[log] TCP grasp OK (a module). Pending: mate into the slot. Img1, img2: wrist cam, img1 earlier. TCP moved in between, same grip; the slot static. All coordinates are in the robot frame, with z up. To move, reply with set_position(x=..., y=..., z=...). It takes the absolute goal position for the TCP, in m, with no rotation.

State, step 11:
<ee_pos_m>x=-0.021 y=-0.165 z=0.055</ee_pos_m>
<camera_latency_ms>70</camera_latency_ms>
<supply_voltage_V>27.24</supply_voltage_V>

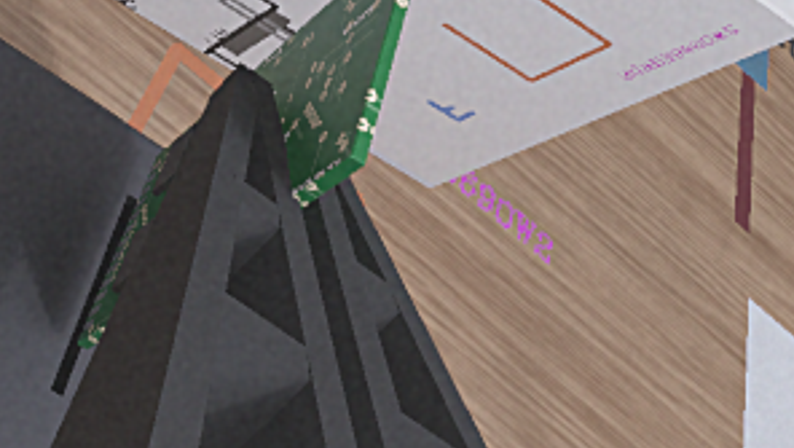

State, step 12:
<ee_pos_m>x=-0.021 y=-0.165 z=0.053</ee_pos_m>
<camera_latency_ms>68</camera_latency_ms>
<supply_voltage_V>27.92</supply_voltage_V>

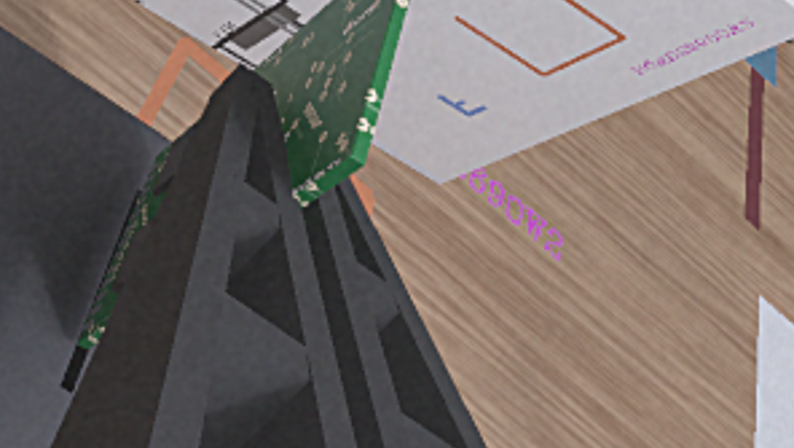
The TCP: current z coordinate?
0.053 m

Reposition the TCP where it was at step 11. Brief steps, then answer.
Now at x=-0.021 y=-0.165 z=0.053
Move by x=0.000 y=0.000 z=0.002
x: -0.021 + 0.000 = -0.021
y: -0.165 + 0.000 = -0.165
z: 0.053 + 0.002 = 0.055
=> set_position(x=-0.021, y=-0.165, z=0.055)
